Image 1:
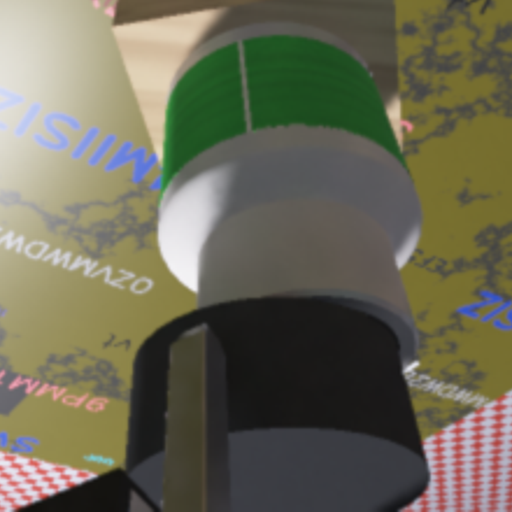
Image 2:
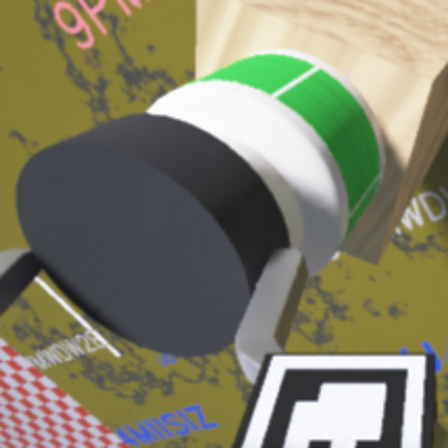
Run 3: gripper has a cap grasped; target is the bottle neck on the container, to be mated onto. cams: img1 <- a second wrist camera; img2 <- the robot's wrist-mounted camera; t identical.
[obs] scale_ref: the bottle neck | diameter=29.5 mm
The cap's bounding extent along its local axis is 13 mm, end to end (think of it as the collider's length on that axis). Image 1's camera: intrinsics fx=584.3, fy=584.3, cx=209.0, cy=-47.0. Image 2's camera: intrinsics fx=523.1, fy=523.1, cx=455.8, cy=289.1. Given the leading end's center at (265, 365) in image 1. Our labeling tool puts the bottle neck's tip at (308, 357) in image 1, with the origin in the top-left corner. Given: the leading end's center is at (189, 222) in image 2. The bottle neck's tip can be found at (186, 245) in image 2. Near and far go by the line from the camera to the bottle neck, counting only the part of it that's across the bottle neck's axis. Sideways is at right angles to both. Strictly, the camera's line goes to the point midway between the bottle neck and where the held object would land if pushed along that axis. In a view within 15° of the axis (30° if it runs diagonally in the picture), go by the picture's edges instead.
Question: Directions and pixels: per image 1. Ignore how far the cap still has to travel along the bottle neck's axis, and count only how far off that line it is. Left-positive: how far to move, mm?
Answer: -5.7 mm
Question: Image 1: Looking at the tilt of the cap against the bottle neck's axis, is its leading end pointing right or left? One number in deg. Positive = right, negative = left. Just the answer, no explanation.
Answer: 0
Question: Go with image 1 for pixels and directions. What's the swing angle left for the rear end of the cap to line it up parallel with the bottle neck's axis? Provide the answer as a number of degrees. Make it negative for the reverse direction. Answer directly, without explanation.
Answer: 0
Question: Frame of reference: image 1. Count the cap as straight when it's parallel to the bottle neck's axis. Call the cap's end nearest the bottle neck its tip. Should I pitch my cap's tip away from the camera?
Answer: Yes.
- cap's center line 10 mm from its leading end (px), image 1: (273, 462)
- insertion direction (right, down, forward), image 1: [-0.02, -0.50, 0.87]
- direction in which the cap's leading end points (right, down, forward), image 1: [-0.02, -0.53, 0.85]
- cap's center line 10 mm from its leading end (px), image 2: (146, 254)
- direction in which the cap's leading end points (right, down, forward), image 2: [0.21, -0.56, 0.80]
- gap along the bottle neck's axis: 0.8 mm
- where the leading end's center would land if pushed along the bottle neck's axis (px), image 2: (192, 219)
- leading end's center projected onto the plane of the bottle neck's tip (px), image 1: (264, 358)
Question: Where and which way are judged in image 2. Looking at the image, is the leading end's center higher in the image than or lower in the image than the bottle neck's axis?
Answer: higher
